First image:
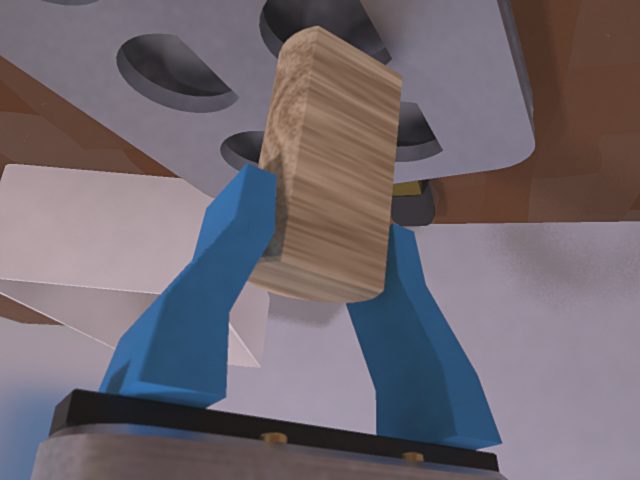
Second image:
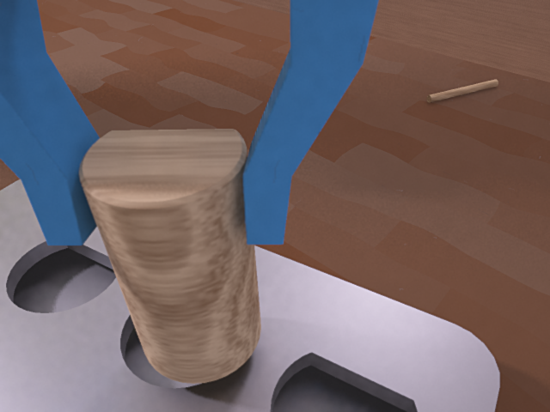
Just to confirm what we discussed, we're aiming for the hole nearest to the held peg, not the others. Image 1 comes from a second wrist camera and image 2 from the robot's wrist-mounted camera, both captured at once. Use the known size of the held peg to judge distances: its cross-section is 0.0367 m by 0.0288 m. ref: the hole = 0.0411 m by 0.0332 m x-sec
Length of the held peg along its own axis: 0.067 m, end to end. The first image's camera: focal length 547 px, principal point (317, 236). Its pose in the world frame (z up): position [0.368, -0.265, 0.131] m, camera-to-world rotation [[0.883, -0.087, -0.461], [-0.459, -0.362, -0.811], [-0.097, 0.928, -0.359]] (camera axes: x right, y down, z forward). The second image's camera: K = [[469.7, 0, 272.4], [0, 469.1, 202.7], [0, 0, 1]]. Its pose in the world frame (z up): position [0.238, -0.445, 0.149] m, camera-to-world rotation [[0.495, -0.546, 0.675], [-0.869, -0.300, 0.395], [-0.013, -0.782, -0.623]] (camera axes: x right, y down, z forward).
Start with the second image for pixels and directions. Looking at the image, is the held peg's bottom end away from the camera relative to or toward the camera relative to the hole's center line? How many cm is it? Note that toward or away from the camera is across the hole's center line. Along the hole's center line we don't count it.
0.6 cm toward
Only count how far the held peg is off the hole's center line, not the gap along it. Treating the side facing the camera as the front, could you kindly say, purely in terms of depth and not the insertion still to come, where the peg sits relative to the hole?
In front of it
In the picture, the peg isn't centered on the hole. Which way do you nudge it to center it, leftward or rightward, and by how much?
Leftward, 6 mm
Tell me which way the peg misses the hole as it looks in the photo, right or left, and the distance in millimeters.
Right, 6 millimeters
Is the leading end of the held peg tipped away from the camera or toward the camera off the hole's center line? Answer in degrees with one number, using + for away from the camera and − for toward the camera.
1.0
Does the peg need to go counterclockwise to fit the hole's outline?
No
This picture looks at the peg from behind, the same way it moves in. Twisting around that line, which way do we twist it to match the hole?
Clockwise.
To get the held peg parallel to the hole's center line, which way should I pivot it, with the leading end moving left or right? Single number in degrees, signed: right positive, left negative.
-1.5
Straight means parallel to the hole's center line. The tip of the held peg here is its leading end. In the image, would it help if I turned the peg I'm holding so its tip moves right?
No
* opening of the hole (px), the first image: (330, 34)
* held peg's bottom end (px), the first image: (340, 66)
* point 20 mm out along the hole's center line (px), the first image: (324, 92)
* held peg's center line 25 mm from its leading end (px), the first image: (330, 140)
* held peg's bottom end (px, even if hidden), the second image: (202, 330)
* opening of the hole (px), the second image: (184, 329)
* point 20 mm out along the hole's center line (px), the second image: (176, 288)
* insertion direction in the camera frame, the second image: [0.01, 0.78, 0.62]
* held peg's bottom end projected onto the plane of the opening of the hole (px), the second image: (204, 340)
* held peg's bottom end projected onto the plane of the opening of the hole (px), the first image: (342, 52)
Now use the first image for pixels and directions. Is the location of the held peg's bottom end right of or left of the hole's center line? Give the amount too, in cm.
0.4 cm right
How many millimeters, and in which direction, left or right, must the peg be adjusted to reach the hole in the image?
4 mm, left
